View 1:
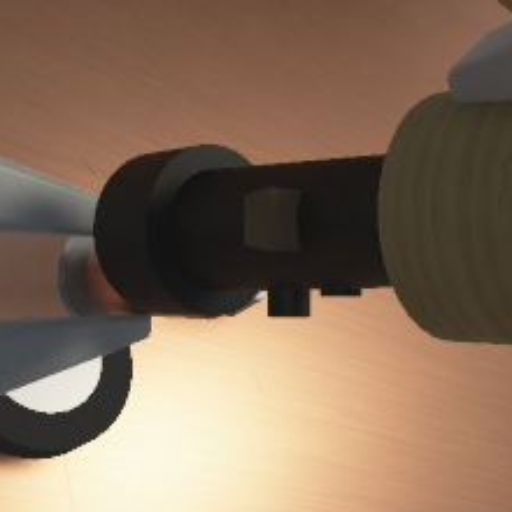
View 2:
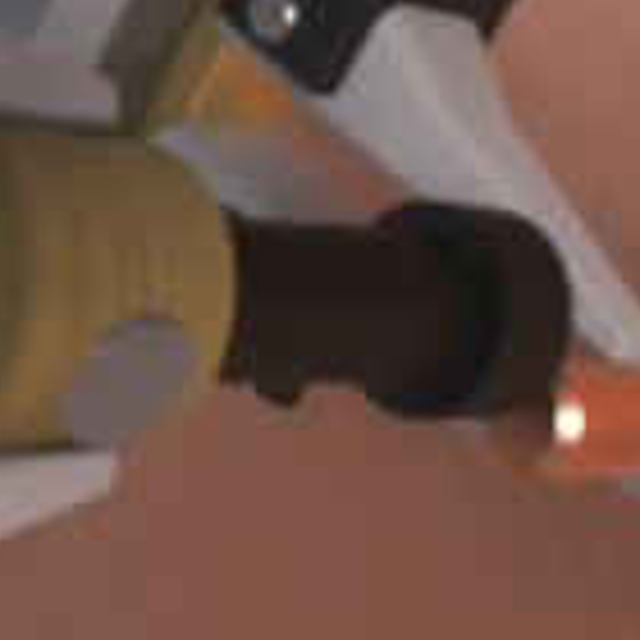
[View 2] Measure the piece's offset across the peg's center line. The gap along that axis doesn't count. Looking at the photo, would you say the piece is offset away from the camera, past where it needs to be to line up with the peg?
Yes
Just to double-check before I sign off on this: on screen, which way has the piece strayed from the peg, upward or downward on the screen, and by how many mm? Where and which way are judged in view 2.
Upward, 9 mm
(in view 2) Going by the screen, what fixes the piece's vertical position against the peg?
Bring it lower
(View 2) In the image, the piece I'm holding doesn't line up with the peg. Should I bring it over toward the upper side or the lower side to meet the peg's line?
lower
